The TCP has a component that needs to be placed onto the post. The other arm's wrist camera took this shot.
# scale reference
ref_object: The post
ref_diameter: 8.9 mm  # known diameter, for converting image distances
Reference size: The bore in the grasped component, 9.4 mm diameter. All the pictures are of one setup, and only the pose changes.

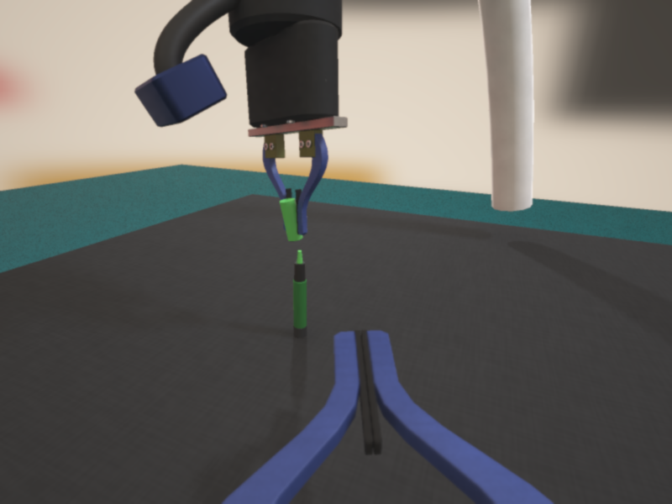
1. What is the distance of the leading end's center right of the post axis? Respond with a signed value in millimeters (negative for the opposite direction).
-3.0
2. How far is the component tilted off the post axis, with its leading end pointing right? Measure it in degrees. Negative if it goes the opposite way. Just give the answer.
11
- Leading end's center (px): (295, 238)
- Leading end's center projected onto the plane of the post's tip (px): (295, 249)

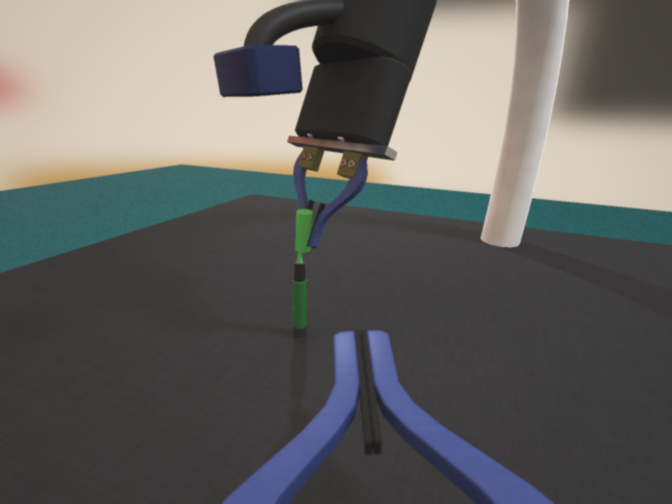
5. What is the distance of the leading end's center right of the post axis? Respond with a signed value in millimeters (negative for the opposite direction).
2.2
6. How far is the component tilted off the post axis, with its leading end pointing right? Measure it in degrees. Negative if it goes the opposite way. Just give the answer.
-3
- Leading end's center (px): (302, 249)
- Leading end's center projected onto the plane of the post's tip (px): (302, 252)

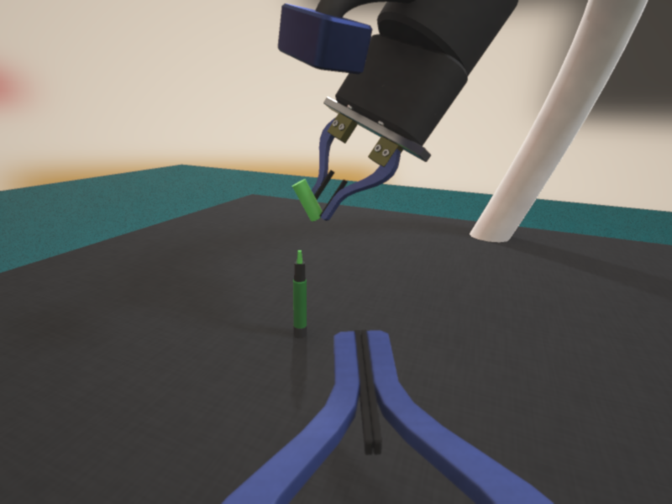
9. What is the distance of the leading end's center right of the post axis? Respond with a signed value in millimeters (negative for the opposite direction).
13.6
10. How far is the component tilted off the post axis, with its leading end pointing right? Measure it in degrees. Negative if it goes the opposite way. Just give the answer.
29
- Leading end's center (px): (317, 218)
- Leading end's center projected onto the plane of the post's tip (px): (317, 246)
